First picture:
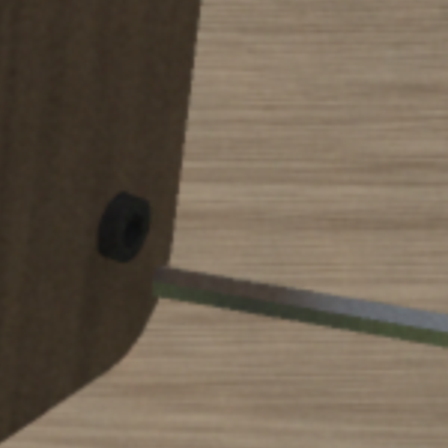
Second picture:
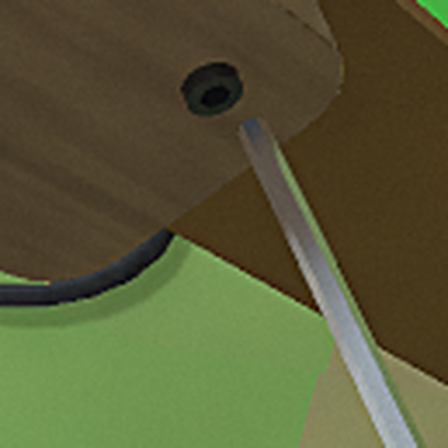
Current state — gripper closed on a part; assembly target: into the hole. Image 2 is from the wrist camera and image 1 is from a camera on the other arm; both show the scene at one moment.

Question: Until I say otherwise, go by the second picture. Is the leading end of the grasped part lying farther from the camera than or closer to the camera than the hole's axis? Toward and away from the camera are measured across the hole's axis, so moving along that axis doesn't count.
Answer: farther
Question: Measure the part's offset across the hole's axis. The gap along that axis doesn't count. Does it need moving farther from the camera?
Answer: No.
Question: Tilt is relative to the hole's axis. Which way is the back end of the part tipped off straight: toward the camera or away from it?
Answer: The back end is tipped toward the camera.
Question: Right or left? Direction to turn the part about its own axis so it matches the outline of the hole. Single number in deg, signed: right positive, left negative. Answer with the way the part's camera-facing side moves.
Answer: 10
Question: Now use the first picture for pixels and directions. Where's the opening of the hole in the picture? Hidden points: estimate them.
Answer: (133, 230)
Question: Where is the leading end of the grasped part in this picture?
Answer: (156, 280)
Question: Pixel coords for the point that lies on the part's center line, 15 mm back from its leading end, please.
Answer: (324, 309)
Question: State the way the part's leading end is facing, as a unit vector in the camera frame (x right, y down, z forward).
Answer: [-0.85, -0.15, 0.50]
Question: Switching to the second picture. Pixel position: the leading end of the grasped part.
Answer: (251, 126)
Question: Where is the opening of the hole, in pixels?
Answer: (215, 96)
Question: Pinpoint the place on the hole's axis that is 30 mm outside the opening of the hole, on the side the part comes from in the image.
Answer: (315, 350)
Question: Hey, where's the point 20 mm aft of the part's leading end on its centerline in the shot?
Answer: (319, 267)
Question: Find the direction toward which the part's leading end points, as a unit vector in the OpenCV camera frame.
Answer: [-0.35, -0.58, 0.73]
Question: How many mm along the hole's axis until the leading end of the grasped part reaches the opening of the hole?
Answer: 2 mm
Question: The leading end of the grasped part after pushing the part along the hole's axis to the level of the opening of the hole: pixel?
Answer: (244, 108)
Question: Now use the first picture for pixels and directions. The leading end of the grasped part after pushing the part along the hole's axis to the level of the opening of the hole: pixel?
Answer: (132, 271)
